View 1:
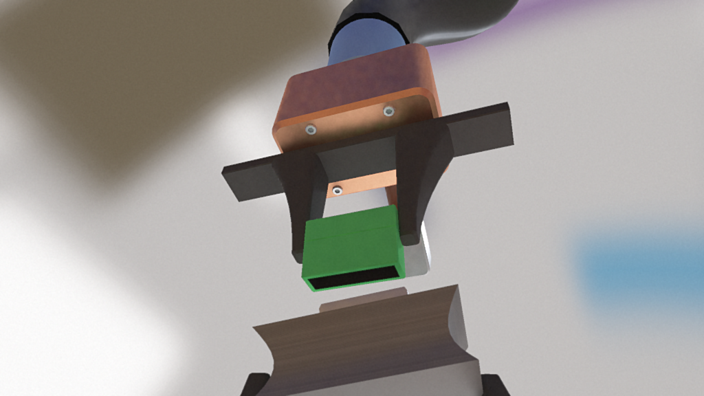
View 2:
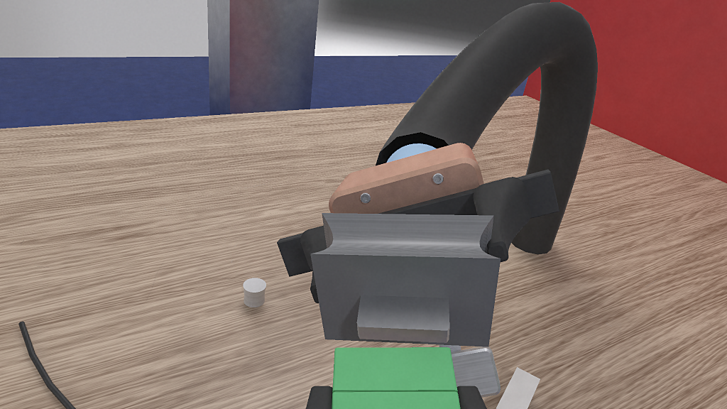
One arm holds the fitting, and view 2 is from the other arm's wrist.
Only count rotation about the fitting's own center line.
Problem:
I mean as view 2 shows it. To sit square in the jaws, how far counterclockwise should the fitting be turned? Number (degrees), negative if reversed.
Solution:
+15
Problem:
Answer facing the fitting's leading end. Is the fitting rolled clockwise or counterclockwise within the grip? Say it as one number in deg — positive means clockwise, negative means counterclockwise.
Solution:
+15
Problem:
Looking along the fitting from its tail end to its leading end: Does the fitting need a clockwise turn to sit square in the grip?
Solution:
yes
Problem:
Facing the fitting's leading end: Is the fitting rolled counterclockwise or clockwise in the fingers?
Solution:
clockwise
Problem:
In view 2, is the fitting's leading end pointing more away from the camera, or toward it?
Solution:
toward
